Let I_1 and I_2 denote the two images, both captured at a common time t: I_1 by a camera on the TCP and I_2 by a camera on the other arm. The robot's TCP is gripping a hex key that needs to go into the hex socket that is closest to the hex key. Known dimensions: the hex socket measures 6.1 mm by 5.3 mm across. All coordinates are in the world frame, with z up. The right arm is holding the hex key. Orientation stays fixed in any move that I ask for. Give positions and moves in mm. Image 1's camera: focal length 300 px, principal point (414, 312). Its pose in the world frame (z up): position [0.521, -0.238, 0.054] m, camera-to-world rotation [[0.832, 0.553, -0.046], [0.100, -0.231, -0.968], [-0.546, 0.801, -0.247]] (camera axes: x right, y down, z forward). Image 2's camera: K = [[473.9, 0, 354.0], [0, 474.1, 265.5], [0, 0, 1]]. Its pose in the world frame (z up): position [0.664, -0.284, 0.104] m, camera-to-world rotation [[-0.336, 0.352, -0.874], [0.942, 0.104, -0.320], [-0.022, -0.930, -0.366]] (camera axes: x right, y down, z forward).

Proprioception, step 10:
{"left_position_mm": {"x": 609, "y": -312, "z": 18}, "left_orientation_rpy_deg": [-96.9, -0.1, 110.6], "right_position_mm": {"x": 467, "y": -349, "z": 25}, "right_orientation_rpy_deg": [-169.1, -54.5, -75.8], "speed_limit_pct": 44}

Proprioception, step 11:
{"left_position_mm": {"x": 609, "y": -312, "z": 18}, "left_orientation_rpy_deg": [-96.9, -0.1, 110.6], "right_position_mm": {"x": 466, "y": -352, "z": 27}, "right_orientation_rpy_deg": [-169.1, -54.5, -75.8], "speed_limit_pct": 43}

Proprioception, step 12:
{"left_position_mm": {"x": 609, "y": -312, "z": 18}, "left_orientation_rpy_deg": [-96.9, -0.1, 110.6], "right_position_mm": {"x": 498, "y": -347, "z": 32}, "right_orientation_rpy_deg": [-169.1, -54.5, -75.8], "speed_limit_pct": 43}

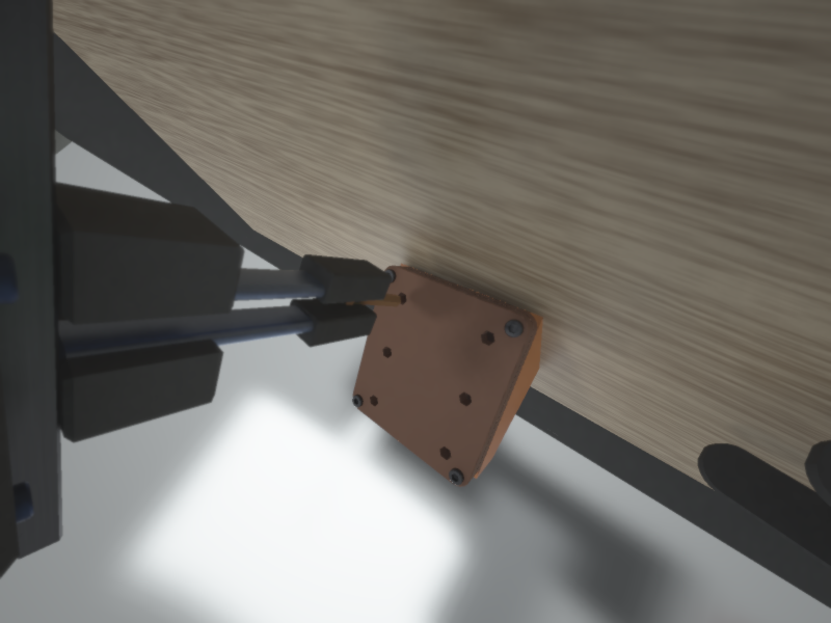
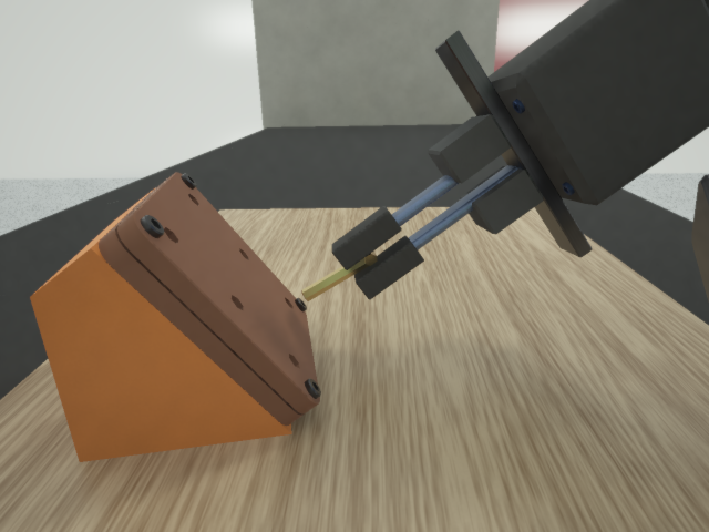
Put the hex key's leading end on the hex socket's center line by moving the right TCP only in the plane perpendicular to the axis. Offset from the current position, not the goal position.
{"x": -3, "y": -2, "z": 0}
